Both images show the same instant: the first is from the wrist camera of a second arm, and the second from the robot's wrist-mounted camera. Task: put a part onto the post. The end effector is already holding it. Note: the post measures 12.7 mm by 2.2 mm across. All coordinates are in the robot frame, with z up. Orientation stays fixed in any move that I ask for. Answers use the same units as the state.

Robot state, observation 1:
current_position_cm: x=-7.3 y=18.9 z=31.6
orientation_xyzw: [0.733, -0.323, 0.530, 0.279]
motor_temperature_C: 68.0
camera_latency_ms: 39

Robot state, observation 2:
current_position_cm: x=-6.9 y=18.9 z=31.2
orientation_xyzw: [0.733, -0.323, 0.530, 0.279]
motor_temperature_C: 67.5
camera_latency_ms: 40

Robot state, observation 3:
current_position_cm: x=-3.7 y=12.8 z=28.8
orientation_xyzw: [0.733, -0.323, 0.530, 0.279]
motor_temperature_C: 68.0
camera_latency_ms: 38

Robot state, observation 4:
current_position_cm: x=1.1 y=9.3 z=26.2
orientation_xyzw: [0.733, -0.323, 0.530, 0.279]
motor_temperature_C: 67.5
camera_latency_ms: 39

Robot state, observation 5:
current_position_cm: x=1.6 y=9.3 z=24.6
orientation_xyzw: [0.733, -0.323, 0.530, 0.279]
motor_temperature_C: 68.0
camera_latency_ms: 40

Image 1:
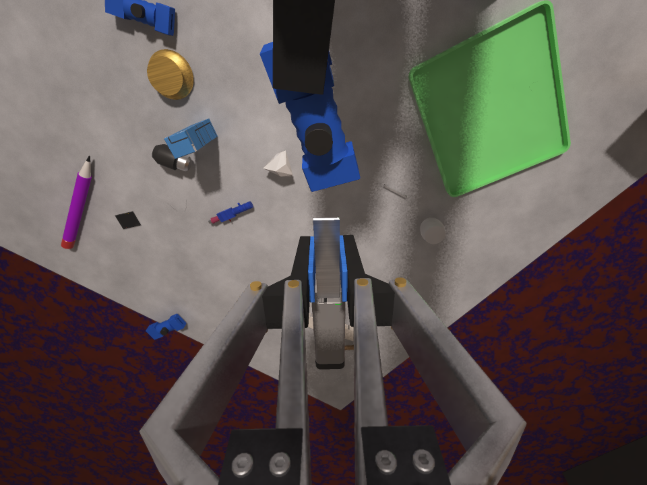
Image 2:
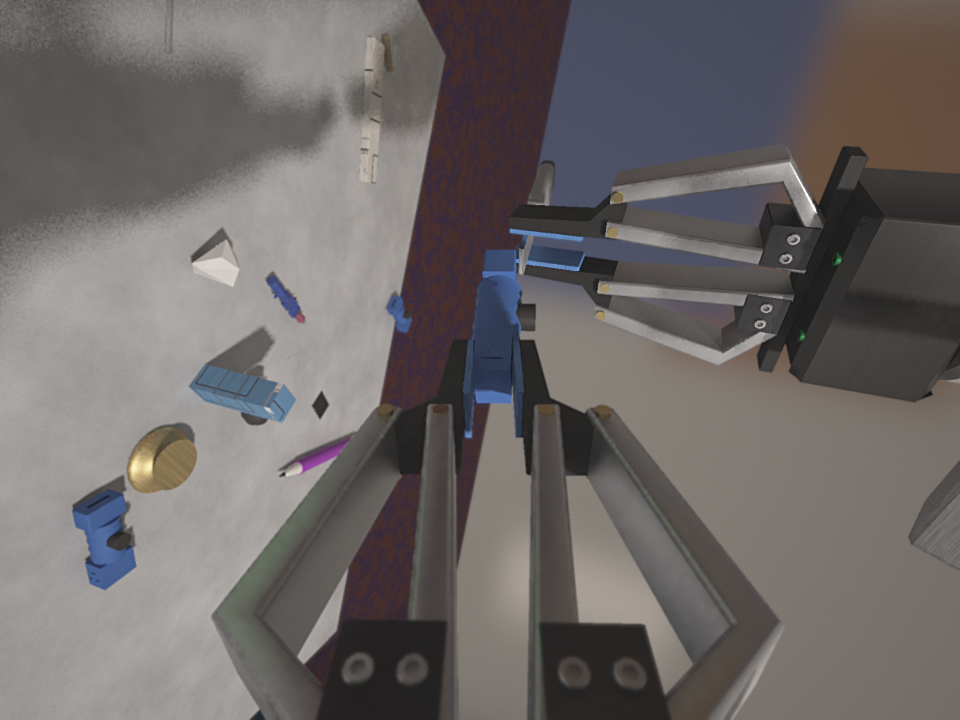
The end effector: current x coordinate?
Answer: 1.6 cm
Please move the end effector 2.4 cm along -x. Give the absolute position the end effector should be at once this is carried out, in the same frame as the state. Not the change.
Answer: x=-0.8 y=9.3 z=24.6
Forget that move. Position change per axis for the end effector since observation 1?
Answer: x=8.9 y=-9.6 z=-7.0
